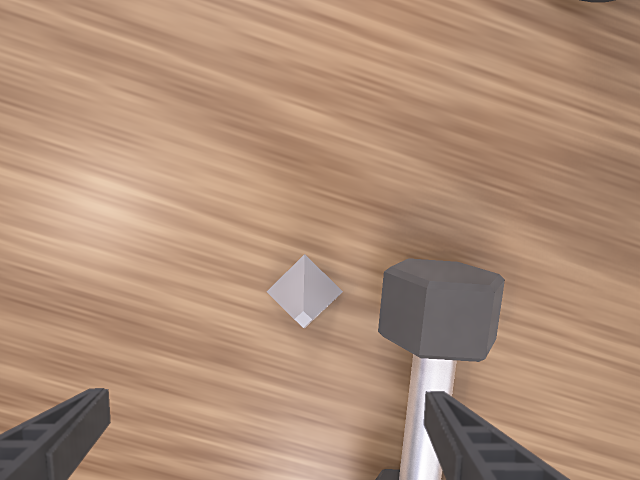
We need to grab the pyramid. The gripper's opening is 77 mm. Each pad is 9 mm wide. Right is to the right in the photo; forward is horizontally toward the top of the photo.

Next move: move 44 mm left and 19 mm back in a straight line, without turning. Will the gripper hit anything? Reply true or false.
false
